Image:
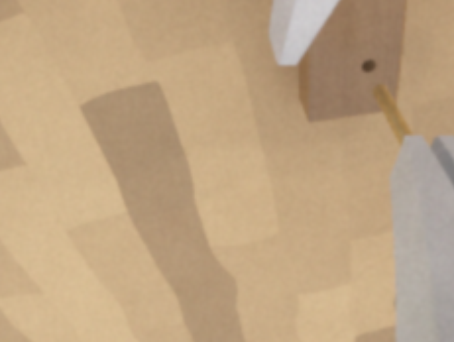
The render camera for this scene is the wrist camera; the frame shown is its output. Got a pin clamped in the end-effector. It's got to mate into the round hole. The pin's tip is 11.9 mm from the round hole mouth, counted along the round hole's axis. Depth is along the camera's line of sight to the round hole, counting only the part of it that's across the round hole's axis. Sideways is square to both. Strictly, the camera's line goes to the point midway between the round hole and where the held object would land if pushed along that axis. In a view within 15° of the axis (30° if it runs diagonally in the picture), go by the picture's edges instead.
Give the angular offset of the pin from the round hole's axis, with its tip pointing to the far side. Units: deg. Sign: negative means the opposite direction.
-0.3
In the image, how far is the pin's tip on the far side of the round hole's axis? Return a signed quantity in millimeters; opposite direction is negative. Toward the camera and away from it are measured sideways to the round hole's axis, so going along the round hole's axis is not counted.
-1
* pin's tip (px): (379, 90)
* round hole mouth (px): (368, 66)
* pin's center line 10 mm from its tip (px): (392, 113)
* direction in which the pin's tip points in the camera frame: [0.00, -0.65, 0.76]
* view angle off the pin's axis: 42.5°
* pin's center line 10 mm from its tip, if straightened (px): (392, 113)
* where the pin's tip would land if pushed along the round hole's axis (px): (365, 65)
